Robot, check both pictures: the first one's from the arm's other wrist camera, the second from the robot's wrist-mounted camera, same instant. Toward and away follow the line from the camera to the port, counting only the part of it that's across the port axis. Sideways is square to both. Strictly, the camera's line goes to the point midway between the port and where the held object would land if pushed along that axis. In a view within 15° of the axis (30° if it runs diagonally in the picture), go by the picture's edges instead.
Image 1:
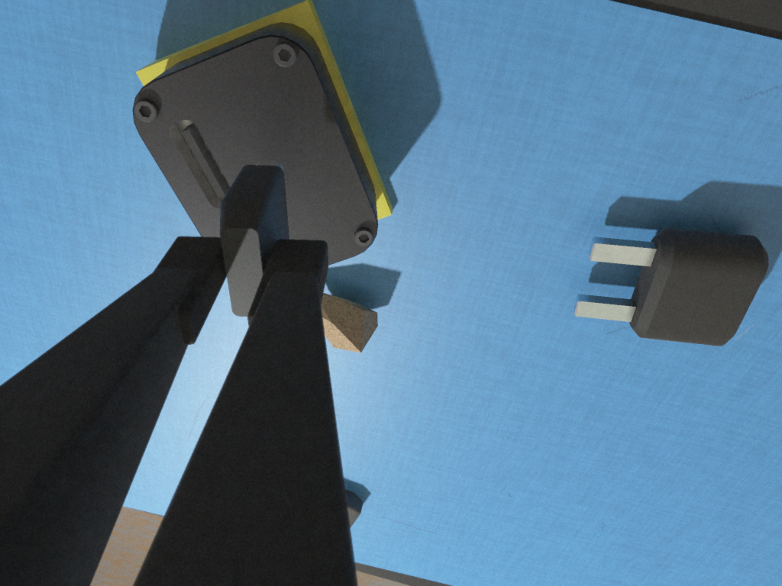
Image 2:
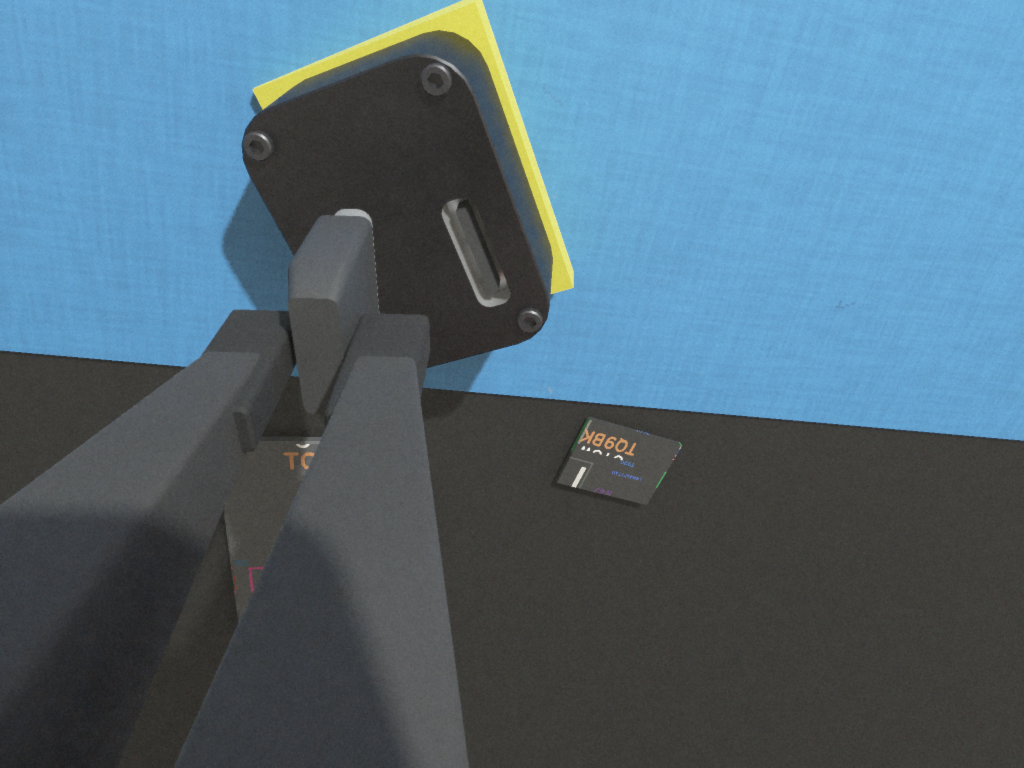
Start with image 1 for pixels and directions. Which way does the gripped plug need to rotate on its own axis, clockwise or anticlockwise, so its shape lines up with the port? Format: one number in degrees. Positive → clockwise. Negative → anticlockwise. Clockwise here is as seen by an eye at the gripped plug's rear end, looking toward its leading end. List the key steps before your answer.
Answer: Across its leading end, its midline runs from (259, 207) to (287, 208)
Matched to the port, that would run from (260, 212) to (286, 203)
So it's rolled about 21° clockwise
So: -21
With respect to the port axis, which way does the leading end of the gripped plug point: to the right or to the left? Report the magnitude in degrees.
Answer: Right, 3°
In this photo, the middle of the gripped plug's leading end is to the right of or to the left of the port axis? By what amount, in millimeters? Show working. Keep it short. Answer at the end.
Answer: Leading end at (273, 208), port at (203, 166)
Gap along the axis ≈ 18.2 mm
Pushed straight in, it lands at (281, 180)
Its miss has a component of 76.6 px to the right
Scale that way ≈ 3.99 px/mm
Offset = 76.6 / 3.99 = 19.2 mm
So: Right, 19.2 mm
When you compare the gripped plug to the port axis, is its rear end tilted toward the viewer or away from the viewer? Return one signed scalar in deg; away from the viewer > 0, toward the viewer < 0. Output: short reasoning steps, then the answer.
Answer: If it were straight, the gripped plug would be seen about 25° from end-on
It's seen about 28° from end-on
Its rear end leans 28 - 25 = 3° away from the viewer, so its leading end points toward the viewer
So: 3
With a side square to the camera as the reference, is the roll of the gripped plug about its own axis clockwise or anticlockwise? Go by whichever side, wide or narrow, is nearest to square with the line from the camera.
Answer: Anticlockwise
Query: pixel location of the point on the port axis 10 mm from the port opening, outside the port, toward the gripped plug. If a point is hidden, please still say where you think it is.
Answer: (194, 180)
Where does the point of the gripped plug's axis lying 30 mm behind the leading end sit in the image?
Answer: (244, 273)
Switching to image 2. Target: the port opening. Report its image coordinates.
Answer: (477, 254)
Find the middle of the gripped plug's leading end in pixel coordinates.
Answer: (357, 271)
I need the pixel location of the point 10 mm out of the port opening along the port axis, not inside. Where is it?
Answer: (471, 276)
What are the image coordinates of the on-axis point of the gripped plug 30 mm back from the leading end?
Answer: (320, 357)
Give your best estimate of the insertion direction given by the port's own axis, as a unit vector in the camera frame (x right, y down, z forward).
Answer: [0.08, -0.57, 0.82]
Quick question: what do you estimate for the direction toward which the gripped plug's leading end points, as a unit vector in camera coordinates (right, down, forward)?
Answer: [0.01, -0.55, 0.83]
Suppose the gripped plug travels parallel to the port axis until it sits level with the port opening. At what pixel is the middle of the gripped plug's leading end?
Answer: (379, 231)
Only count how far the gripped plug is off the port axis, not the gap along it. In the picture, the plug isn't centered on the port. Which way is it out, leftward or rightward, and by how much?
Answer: Leftward, 19.8 mm
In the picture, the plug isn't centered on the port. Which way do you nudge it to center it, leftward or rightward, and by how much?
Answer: Rightward, 19.8 mm
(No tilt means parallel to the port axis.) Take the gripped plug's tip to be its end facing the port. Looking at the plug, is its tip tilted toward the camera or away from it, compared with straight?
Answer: away
